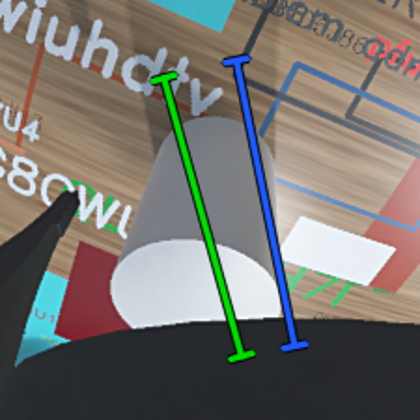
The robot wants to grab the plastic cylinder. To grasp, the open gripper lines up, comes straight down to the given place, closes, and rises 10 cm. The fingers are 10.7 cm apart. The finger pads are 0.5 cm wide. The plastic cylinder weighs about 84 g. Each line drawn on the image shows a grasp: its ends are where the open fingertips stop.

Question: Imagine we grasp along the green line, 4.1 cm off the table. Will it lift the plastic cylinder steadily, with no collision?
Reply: Yes
